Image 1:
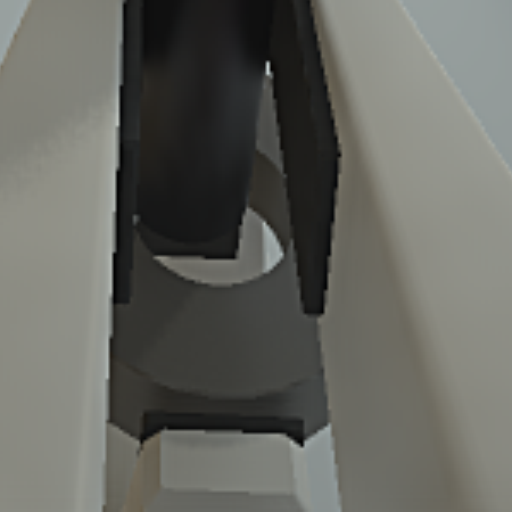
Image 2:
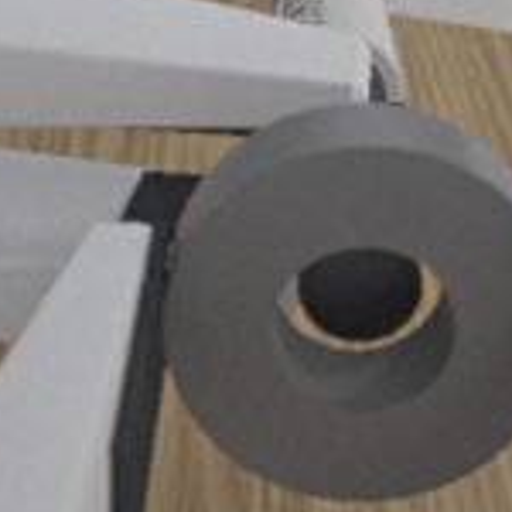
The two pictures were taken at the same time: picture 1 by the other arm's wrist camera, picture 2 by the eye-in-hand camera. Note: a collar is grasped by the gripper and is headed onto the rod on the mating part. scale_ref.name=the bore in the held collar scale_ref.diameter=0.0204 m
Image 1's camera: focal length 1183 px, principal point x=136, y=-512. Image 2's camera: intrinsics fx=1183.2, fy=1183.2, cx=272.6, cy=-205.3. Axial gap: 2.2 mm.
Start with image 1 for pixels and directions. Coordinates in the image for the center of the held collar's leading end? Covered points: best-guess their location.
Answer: x=212, y=203
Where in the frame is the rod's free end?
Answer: x=186, y=184
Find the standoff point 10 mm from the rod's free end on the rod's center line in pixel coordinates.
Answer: x=180, y=244
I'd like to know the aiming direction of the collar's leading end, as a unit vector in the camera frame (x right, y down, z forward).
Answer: [0.06, -0.94, -0.34]
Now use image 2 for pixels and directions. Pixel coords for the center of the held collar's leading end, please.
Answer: x=357, y=273
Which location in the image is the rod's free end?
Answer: x=360, y=287
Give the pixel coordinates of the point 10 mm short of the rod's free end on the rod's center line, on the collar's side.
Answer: x=366, y=341
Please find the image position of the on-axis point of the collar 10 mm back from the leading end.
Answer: x=364, y=328
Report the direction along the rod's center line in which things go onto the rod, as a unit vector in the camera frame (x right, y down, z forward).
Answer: [0.01, -0.21, 0.98]
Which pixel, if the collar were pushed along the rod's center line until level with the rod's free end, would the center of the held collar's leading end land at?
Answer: x=356, y=262
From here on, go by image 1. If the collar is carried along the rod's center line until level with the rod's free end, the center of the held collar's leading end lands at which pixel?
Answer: x=214, y=190
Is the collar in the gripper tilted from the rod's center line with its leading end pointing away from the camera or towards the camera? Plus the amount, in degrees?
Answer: 1° towards
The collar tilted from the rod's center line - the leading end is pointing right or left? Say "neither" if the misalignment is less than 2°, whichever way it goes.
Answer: neither
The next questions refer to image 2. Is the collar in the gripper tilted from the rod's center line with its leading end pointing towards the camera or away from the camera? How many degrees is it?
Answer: 0°
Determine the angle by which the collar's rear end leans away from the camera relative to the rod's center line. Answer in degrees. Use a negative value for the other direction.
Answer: 0
